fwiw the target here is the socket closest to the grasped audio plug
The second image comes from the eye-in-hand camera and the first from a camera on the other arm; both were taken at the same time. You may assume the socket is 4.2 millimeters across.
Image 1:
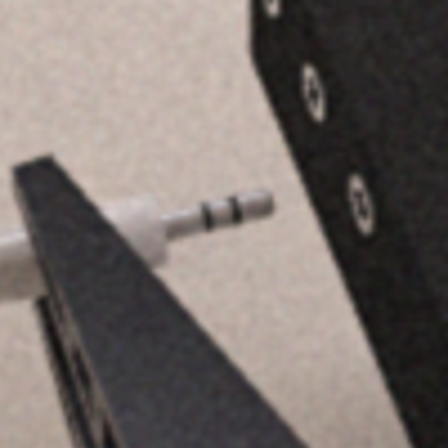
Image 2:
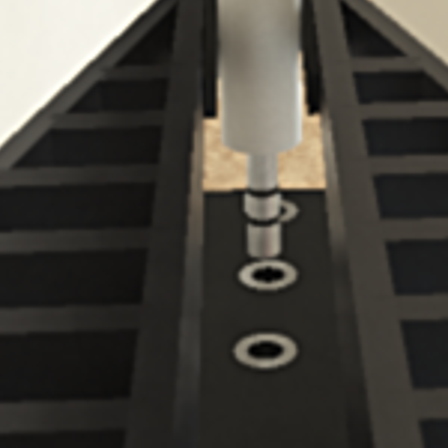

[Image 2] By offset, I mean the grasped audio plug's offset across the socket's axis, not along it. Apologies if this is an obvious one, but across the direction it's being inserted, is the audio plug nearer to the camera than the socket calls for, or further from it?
further
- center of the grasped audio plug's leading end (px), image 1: [271, 202]
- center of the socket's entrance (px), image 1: [361, 204]
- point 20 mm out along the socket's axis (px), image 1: [199, 244]
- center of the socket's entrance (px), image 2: [265, 350]
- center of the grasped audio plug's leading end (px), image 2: [263, 254]
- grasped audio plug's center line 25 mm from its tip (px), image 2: [259, 43]
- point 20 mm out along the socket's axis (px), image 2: [260, 186]
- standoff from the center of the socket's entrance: 10.0 mm
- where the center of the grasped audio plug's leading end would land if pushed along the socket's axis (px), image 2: [266, 334]
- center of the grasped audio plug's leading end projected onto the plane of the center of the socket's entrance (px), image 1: [351, 182]
